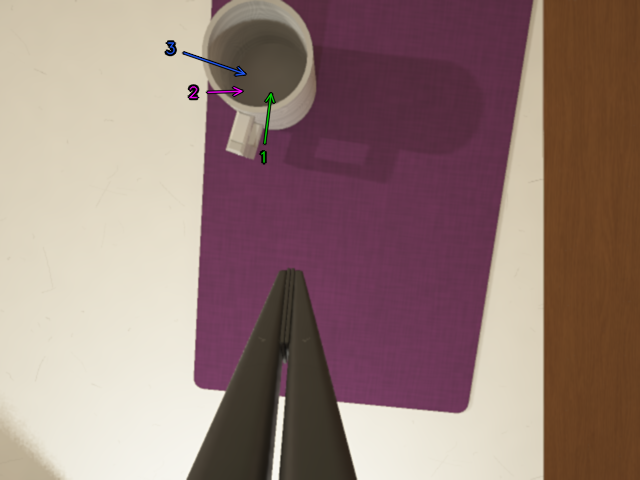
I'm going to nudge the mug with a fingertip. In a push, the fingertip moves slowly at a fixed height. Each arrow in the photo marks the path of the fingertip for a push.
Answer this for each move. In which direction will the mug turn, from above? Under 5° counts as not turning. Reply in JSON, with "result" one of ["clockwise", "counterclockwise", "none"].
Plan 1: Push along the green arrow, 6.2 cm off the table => {"result": "counterclockwise"}
